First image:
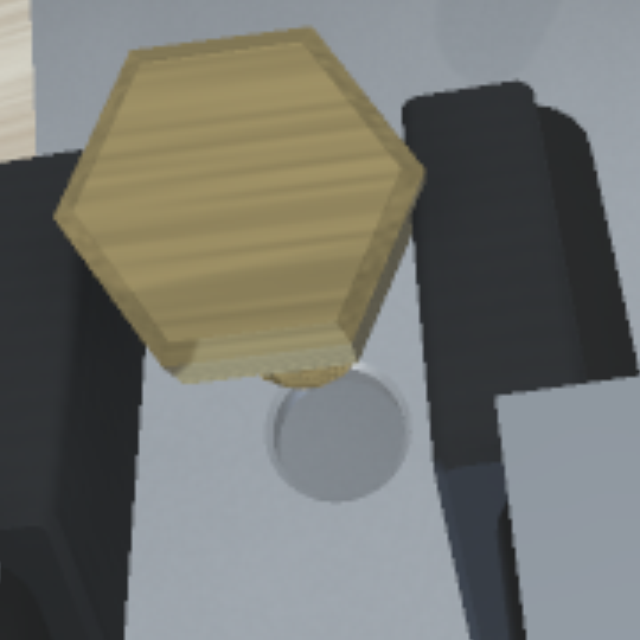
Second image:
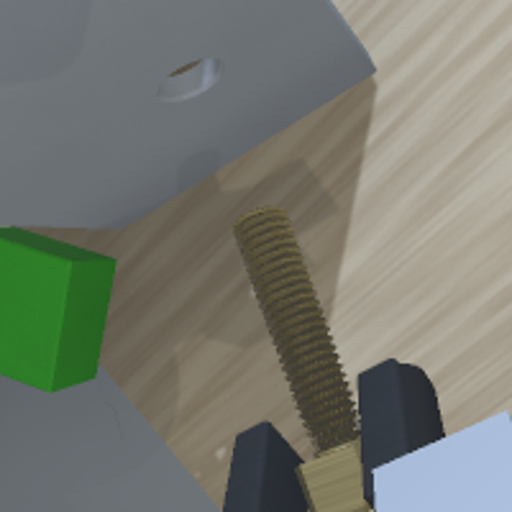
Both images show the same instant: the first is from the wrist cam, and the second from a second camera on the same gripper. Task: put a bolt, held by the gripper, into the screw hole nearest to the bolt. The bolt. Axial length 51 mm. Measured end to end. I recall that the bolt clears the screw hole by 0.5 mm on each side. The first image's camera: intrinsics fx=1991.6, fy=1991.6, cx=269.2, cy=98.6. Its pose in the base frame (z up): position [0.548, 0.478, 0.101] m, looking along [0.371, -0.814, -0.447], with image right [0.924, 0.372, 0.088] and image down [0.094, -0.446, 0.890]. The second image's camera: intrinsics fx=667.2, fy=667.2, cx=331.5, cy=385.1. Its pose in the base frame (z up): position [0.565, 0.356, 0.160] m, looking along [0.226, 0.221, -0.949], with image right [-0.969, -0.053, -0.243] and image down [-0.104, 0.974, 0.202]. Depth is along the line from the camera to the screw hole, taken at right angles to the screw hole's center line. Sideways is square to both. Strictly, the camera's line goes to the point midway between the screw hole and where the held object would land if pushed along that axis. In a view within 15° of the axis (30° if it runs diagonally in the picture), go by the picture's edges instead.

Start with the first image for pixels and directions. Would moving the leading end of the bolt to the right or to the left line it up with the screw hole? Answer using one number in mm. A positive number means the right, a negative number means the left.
-0.5

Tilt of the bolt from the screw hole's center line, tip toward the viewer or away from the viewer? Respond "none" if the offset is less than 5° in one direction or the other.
away

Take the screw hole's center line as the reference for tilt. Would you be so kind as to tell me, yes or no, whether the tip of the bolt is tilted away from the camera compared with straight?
Yes

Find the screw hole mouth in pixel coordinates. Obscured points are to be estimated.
(337, 429)

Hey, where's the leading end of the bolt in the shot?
(301, 322)

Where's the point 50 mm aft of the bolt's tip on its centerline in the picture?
(237, 192)

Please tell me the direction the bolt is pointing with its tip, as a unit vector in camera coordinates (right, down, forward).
[0.08, 0.23, 0.97]

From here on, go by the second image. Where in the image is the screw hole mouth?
(191, 81)

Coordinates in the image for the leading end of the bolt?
(259, 219)

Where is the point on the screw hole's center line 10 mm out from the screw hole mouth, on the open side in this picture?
(219, 137)

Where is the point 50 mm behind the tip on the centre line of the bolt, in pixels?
(362, 504)

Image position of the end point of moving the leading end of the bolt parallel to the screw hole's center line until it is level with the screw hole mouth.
(191, 83)

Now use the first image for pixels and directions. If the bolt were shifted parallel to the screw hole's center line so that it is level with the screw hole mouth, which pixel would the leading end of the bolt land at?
(340, 421)
